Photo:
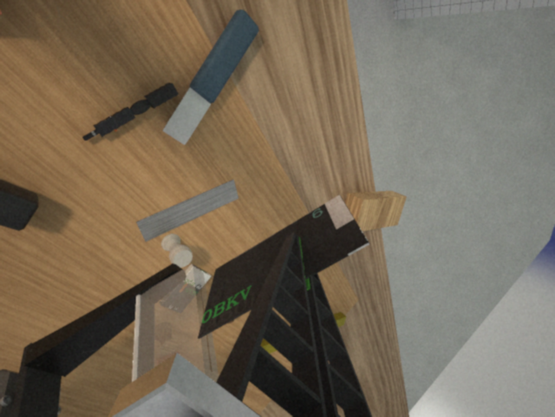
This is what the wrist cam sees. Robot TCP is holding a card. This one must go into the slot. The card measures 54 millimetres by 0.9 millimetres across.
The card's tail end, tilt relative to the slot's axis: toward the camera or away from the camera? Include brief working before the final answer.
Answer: If it were straight, the card would be seen about 66° from end-on
It's seen about 61° from end-on
Its tail end leans 66 - 61 = 5° toward the camera, so its tip points away from the camera
Answer: toward
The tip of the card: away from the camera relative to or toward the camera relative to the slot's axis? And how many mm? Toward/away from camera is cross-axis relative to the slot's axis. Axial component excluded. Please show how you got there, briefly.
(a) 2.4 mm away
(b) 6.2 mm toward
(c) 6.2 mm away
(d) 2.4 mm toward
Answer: Tip at x=208, y=299, slot at x=204, y=317
Gap along the axis ≈ 3.1 mm
Pushed straight in, it lands at x=203, y=301
Its miss has a component of 5.4 px away from the camera
Scale that way ≈ 0.87 px/mm
Offset = 5.4 / 0.87 = 6.2 mm
Answer: c
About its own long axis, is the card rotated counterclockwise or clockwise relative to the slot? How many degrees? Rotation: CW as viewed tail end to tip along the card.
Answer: clockwise, 22 deg
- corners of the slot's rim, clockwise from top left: x=198, y=275, x=199, y=276, x=212, y=369, x=210, y=368
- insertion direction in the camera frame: [-0.86, 0.50, 0.09]
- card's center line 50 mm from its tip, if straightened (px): x=290, y=252
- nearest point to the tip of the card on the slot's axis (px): x=209, y=314
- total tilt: 6 deg
